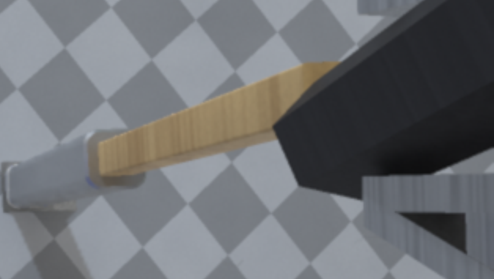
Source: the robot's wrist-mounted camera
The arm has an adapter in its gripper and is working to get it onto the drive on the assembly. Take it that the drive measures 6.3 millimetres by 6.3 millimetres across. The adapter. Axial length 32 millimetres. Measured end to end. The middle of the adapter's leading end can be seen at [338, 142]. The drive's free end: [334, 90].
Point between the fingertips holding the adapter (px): [391, 96]
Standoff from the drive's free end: 3.4 mm
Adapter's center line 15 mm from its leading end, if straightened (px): [445, 120]
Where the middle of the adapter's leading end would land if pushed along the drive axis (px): [318, 146]

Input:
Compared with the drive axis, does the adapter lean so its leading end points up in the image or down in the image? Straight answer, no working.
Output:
Down

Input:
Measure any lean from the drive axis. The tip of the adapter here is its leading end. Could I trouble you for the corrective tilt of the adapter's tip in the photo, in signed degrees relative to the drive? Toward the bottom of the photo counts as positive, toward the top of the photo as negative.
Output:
-11.7°

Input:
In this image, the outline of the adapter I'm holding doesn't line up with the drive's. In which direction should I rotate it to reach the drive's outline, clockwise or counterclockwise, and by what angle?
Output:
Clockwise, 13.1°.

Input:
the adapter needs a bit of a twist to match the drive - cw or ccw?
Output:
cw

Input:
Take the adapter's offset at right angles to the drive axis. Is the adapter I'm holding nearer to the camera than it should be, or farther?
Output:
It's nearer than it should be.

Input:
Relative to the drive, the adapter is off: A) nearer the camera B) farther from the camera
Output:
A
